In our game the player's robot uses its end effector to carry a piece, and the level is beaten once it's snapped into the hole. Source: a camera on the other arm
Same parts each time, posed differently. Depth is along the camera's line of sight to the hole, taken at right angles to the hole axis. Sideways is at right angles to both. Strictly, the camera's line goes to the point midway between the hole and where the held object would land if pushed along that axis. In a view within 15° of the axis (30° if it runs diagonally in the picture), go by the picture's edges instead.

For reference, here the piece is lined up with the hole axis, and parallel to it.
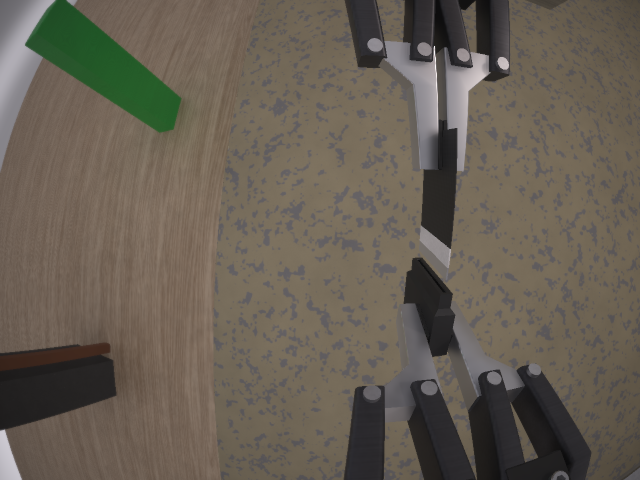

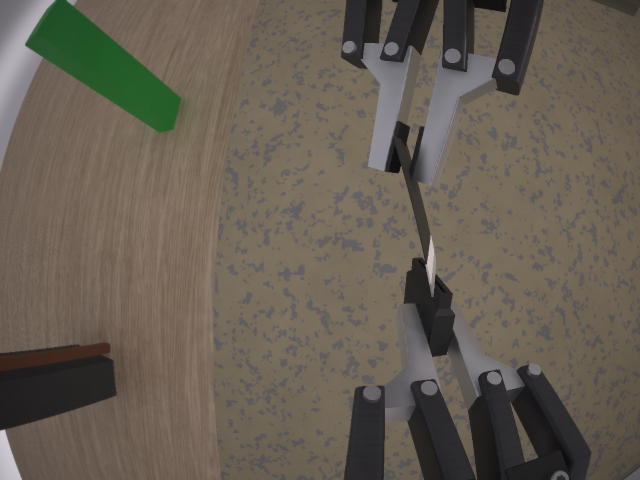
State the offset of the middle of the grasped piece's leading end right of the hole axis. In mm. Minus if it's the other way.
1.6
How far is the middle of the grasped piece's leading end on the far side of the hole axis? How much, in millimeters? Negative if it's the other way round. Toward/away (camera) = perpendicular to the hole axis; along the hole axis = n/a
-7.8
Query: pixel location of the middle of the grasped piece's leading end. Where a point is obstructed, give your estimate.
(434, 276)
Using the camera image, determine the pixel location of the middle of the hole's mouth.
(430, 273)
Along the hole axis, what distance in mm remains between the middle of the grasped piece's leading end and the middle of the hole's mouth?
2.3 mm

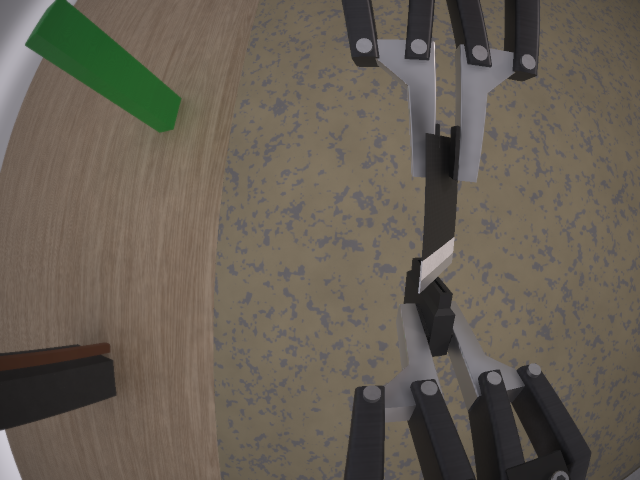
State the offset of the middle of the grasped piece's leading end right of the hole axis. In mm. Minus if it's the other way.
2.6
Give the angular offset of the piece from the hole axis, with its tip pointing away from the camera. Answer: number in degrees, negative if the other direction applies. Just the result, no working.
1
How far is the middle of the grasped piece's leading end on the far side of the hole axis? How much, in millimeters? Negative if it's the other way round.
-6.2
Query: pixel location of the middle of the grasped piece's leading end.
(437, 276)
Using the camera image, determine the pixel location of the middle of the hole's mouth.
(430, 273)
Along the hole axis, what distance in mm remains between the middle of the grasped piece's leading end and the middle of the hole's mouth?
1.8 mm

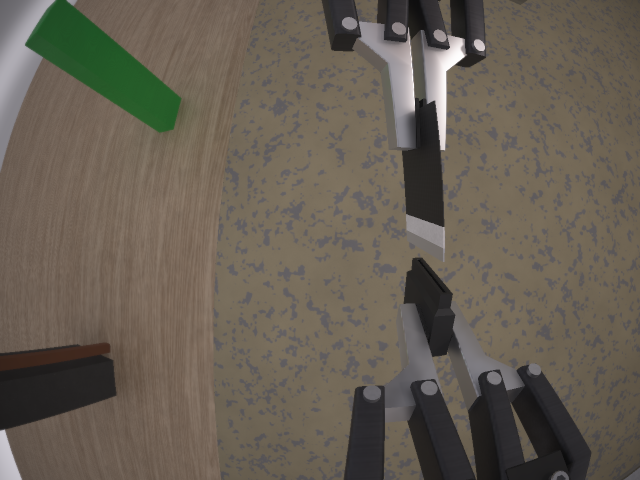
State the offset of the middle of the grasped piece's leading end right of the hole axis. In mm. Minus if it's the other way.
-3.2
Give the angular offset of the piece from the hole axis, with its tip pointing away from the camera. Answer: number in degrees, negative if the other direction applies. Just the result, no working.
-2
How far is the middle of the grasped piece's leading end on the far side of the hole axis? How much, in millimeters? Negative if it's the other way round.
-5.1
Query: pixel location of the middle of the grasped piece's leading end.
(423, 249)
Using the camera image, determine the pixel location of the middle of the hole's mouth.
(430, 273)
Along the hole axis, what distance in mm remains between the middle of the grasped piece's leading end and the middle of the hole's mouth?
10.0 mm

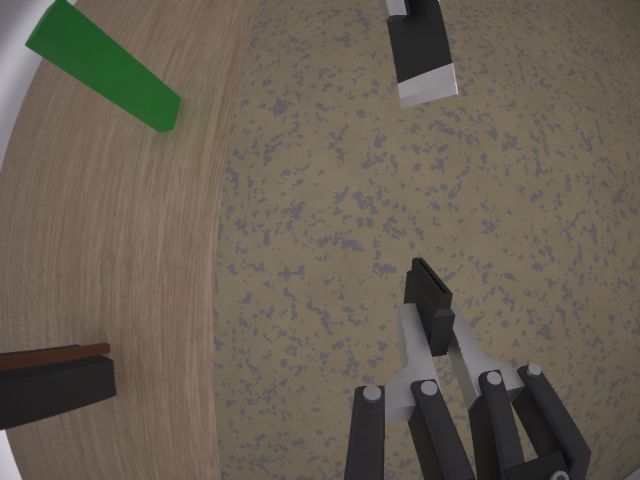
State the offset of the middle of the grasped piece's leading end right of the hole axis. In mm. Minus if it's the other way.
-3.8
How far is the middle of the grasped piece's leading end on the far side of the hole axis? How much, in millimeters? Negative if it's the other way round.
4.2
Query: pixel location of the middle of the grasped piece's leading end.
(426, 102)
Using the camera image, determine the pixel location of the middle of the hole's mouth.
(430, 273)
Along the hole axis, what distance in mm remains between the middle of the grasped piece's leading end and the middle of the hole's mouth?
58.9 mm
